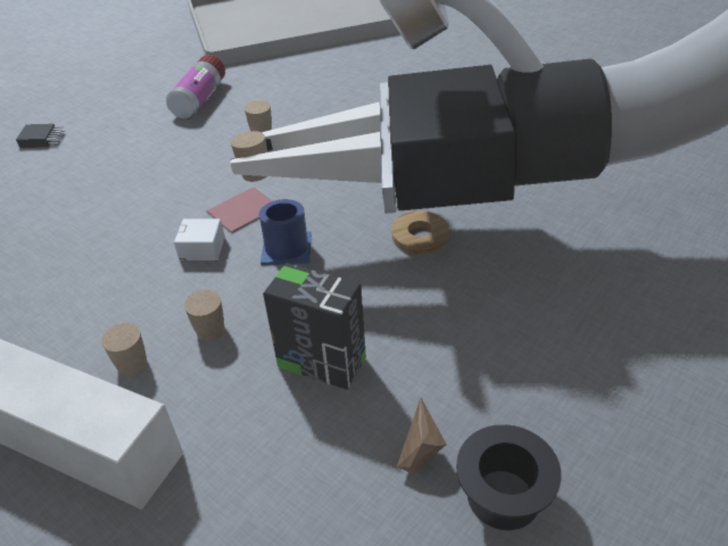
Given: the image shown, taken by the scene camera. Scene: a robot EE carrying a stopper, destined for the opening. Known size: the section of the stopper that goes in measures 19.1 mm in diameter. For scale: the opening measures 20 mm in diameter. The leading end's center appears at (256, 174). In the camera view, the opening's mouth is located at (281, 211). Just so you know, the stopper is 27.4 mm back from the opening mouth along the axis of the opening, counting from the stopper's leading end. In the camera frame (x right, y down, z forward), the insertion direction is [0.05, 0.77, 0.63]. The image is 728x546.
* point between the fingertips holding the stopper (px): (234, 156)
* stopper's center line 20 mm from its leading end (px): (248, 144)
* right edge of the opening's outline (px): (297, 209)
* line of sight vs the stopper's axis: 62°
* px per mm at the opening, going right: 1.6
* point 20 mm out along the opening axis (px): (277, 184)
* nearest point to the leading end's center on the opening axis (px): (276, 173)
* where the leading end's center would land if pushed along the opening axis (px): (262, 212)

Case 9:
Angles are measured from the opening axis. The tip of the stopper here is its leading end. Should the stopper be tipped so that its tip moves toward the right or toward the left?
Its tip should move toward the left.

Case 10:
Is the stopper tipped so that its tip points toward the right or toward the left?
Its tip points toward the right.

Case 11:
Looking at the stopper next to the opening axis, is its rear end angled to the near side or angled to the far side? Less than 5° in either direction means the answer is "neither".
neither

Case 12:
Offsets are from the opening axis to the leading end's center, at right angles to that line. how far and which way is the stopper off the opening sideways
11.8 mm left

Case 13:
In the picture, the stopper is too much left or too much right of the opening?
Too much left
